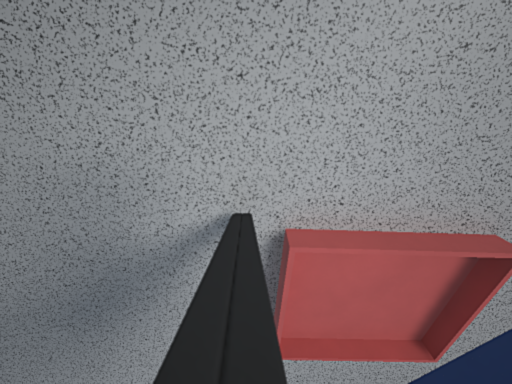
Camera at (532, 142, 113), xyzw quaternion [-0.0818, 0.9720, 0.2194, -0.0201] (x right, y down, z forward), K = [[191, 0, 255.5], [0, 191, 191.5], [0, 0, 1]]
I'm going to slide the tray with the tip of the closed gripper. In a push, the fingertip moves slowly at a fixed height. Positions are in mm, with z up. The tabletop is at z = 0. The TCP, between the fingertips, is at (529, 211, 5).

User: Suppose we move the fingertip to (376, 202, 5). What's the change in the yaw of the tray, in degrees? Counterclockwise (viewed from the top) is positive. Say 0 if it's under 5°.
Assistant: 0

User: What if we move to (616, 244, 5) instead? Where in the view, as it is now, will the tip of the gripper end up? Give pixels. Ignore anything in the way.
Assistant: (113, 237)

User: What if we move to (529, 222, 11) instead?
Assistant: (239, 235)
